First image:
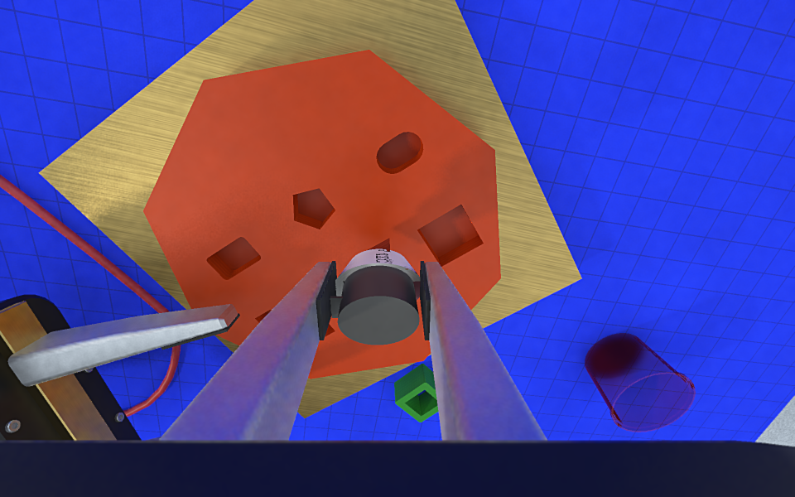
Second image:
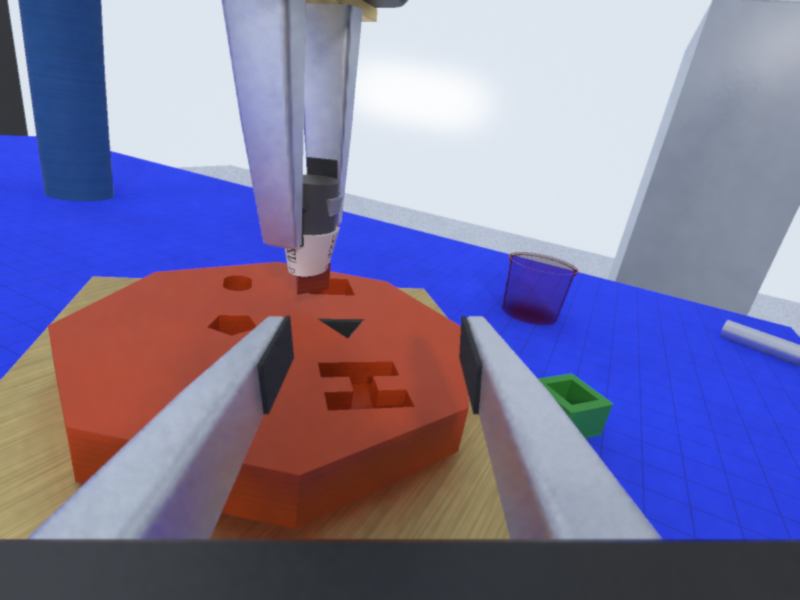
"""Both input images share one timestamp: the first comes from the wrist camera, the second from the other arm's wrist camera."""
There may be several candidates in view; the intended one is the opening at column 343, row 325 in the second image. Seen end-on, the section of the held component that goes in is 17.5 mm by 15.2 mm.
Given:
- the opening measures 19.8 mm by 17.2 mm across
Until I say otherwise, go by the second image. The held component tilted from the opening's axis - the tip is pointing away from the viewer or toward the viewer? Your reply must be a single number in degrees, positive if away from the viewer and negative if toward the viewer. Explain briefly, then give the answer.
If it were straight, the held component would be seen about 68° from end-on
It's seen about 68° from end-on
Its rear end leans 68 - 68 = 0°
=> 0

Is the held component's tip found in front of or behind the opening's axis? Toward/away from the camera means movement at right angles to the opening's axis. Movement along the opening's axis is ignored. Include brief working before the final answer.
The second image: tip at (307, 288), opening at (343, 325)
The first image: tip at (378, 254), opening at (369, 283)
Let g be the gap along the axis, d the offset away from the second image's camera, and s the offset to the right in the second image
s ≈ -18.2 mm
In the second image it looks 15.5 mm out along the axis: 0.9 g + 0.44 d + 0.02 s = 15.5
In the first image it looks 3.7 mm across the axis (right is positive): 0.89 d + 0.45 s = 3.7
Solving: g = 11.1 mm, d = 13.4 mm
=> behind

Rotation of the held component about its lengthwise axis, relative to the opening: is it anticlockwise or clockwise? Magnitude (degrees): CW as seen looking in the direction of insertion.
32 degrees clockwise

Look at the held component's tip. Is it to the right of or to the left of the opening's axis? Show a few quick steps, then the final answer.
Tip at (307, 288), opening at (343, 325)
Gap along the axis ≈ 11.3 mm
Pushed straight in, it lands at (305, 310)
Its miss has a component of 38.9 px to the left
Scale that way ≈ 2.14 px/mm
Offset = 38.9 / 2.14 = 18.2 mm
=> left
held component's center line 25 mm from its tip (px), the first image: (378, 282)
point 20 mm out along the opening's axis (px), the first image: (368, 304)
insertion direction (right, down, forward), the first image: [-0.05, -0.43, 0.90]
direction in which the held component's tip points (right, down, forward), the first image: [-0.05, -0.43, 0.90]
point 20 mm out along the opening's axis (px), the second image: (347, 285)
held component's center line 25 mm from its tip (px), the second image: (311, 237)
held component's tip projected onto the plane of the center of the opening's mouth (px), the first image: (378, 244)
